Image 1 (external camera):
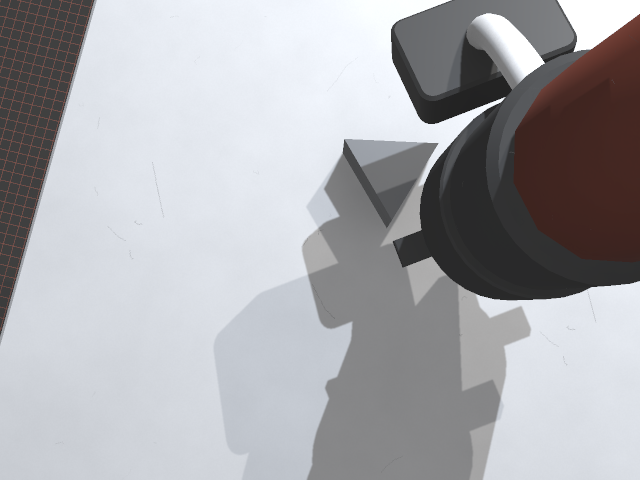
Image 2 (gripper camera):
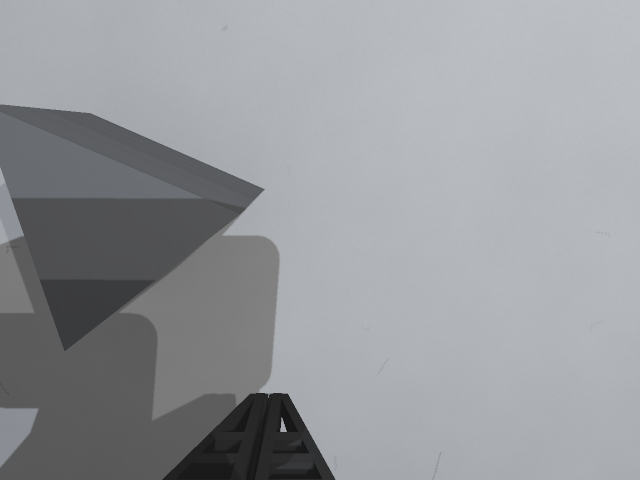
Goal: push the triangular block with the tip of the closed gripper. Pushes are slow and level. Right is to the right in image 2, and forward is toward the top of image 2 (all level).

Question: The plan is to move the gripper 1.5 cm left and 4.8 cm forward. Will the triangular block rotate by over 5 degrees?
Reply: Yes.

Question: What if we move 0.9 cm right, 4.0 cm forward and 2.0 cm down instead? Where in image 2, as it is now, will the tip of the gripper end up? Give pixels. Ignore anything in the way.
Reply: [307, 215]

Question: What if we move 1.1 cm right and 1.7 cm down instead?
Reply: [316, 360]

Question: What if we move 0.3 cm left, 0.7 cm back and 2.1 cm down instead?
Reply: [266, 377]

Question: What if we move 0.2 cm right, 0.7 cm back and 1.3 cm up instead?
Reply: [272, 471]

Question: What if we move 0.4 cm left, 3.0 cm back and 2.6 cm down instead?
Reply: [268, 432]
